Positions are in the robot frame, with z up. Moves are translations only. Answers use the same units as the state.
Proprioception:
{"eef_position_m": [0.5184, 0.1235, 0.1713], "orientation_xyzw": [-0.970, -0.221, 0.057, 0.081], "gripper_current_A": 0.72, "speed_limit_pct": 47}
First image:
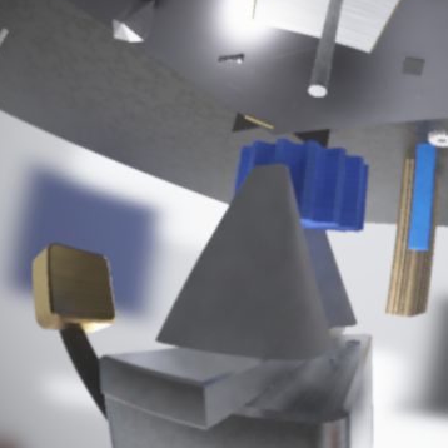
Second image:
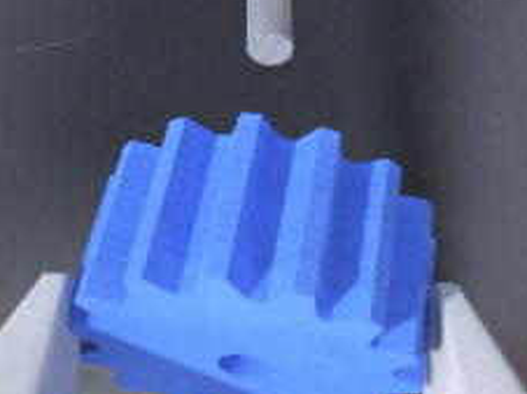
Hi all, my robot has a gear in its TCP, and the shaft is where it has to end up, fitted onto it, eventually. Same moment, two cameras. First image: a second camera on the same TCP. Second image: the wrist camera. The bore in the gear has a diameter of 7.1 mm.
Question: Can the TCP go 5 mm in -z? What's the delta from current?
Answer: [0.0000, 0.0000, -0.0050]
